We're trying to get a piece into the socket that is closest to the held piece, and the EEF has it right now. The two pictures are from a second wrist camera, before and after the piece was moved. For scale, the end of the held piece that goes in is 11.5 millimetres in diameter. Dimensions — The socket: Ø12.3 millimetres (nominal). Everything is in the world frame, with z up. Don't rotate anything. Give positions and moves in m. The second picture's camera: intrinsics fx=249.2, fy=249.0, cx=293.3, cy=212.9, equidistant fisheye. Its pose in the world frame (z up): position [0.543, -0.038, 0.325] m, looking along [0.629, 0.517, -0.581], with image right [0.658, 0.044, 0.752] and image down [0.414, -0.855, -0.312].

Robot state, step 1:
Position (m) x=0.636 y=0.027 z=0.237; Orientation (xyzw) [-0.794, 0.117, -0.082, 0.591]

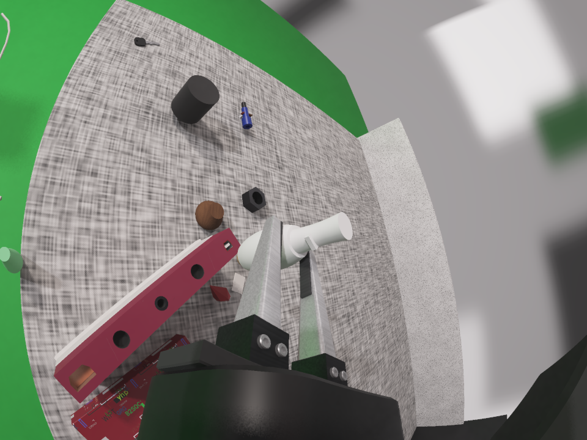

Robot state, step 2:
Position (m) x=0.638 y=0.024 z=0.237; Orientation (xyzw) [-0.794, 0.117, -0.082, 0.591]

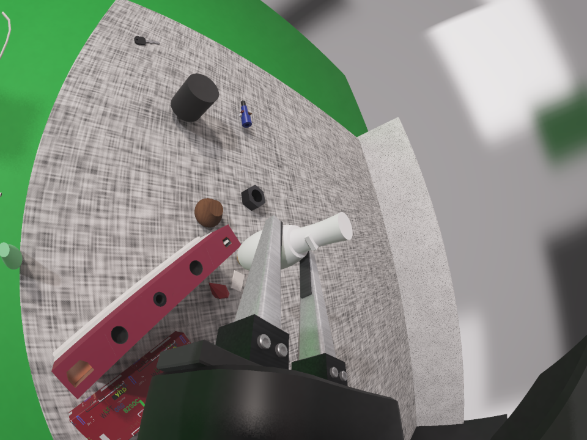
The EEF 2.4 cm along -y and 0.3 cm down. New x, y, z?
x=0.638 y=0.000 z=0.234

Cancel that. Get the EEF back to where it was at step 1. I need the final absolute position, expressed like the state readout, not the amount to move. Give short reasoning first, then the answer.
Now at x=0.638 y=0.024 z=0.237
Move by x=-0.002 y=0.003 z=0.000
x: 0.638 - 0.002 = 0.636
y: 0.024 + 0.003 = 0.027
z: 0.237 + 0.000 = 0.237
Answer: x=0.636 y=0.027 z=0.237
